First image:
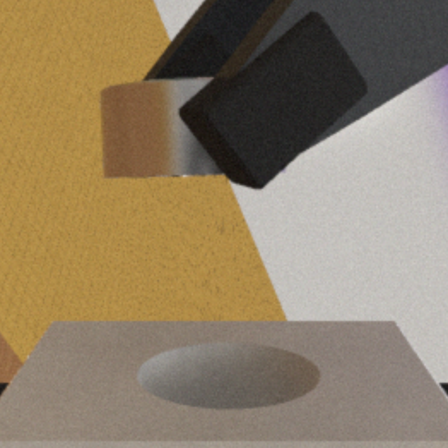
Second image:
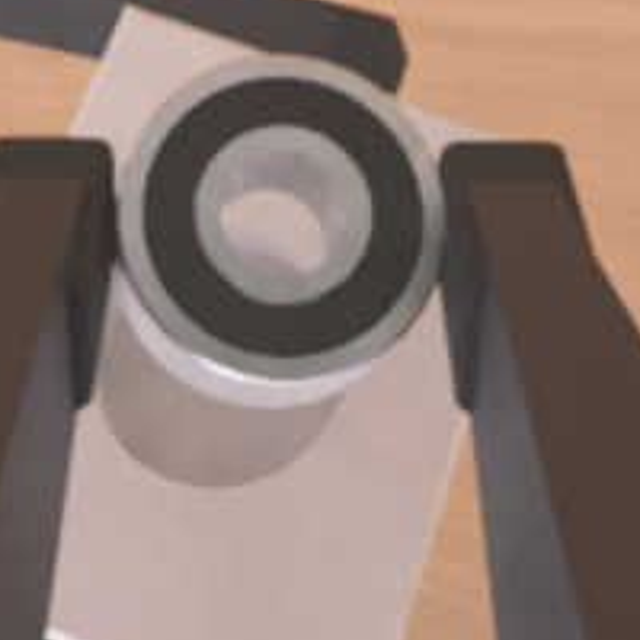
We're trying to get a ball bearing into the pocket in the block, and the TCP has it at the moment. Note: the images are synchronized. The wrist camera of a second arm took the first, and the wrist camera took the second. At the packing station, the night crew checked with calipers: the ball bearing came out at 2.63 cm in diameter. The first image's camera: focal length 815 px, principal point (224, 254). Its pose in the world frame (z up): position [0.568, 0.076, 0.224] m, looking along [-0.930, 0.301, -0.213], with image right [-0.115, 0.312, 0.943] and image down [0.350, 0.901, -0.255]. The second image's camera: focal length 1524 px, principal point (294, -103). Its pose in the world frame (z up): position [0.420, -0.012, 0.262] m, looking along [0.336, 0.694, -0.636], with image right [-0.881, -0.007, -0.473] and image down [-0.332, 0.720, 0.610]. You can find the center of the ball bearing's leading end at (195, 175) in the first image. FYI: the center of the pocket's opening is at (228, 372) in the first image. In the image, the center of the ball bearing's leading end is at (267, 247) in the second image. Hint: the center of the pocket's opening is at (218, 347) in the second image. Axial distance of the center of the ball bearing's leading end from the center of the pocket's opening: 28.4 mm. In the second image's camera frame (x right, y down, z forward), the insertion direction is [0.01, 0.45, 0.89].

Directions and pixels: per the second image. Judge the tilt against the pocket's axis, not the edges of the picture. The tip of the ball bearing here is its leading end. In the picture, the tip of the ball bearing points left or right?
left

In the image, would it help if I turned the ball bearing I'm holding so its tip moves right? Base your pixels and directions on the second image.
Yes

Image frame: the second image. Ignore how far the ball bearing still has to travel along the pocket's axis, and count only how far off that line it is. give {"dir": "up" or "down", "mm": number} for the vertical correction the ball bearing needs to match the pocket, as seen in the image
{"dir": "down", "mm": 3}

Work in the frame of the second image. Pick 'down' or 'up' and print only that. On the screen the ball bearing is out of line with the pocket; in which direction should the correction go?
down
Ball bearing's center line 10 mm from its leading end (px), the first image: (192, 104)
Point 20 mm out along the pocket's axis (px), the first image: (229, 238)
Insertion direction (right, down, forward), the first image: [0.00, 0.98, 0.22]
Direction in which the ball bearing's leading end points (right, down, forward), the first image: [0.03, 1.00, 0.09]
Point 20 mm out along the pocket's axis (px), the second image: (205, 304)
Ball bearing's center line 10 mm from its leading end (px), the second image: (281, 218)
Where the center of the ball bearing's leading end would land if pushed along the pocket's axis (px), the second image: (275, 316)
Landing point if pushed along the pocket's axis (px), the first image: (196, 362)

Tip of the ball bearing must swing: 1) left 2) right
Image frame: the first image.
1

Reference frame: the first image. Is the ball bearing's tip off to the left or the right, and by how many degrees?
The right, 1.7°

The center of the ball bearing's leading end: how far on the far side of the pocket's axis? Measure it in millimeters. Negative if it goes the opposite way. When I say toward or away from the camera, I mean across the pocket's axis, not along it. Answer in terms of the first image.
4

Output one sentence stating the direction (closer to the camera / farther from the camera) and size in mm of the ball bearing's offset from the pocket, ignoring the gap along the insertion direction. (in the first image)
The ball bearing is 4 mm farther from the camera.
